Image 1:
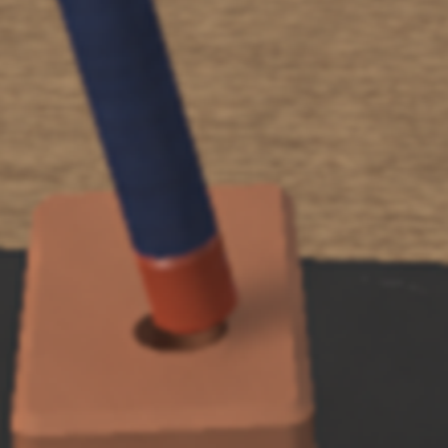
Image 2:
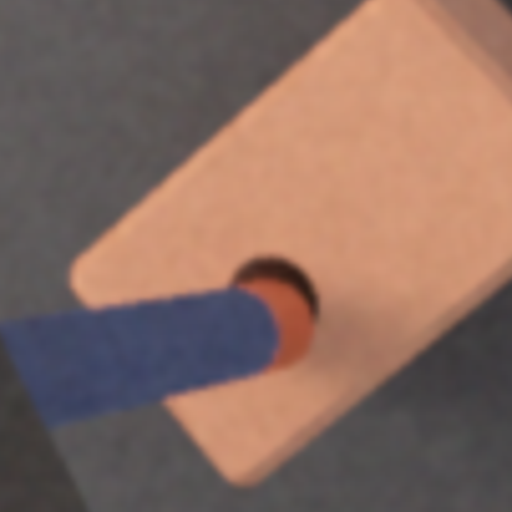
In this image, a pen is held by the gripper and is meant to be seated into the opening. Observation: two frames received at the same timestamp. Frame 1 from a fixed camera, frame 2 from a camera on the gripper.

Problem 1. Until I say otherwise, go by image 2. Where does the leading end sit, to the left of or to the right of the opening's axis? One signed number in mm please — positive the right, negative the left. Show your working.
Leading end at (275, 324), opening at (272, 301)
Gap along the axis ≈ 2.4 mm
Pushed straight in, it lands at (280, 320)
Its miss has a component of 7.3 px to the right
Scale that way ≈ 8.92 px/mm
Offset = 7.3 / 8.92 = 0.8 mm
So: +0.8

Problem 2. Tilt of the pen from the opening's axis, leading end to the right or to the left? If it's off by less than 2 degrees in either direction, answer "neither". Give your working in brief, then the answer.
Leading end at (275, 324)
50 mm back along its center line: (49, 370)
If it were straight, that would be at (150, 432)
The difference has a component of 105.2 px to the left
At about 10.99 px/mm, that's 105.2 / 10.99 = 9.6 mm
Its back end leans asin(9.6 / 50) = 11° that way, so its leading end points to the right
So: right

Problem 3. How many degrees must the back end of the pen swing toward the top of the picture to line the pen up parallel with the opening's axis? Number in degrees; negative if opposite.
-5

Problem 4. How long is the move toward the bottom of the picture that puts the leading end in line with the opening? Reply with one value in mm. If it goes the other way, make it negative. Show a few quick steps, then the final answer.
Leading end at (275, 324), opening at (272, 301)
Gap along the axis ≈ 2.4 mm
Pushed straight in, it lands at (280, 320)
Its miss has a component of 18.6 px toward the bottom of the picture
Scale that way ≈ 8.97 px/mm
Offset = 18.6 / 8.97 = 2.1 mm
So: -2.1
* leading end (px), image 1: (198, 312)
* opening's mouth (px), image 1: (180, 329)
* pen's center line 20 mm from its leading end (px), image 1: (152, 159)
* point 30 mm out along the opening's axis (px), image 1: (164, 79)
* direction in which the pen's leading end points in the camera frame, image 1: [0.26, 0.86, 0.44]
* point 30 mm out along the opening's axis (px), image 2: (205, 354)
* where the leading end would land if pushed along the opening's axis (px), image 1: (199, 332)

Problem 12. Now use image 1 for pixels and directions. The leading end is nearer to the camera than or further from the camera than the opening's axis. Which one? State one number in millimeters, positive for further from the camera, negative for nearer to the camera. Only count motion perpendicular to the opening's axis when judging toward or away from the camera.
-0.8

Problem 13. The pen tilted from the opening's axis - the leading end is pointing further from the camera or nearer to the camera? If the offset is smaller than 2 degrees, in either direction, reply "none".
further

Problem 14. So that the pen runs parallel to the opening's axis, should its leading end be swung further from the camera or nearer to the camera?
nearer
